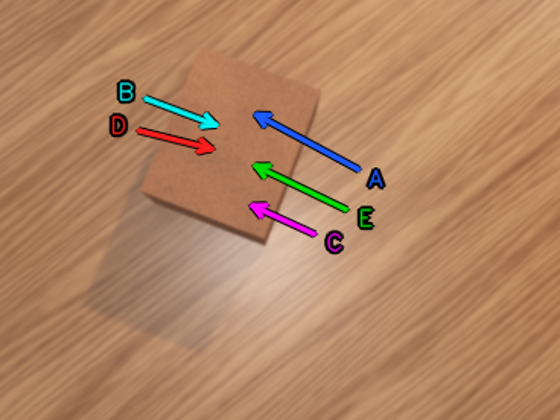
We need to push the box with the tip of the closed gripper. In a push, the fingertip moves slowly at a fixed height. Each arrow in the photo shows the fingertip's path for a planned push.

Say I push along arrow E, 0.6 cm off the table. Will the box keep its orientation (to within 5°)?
Yes
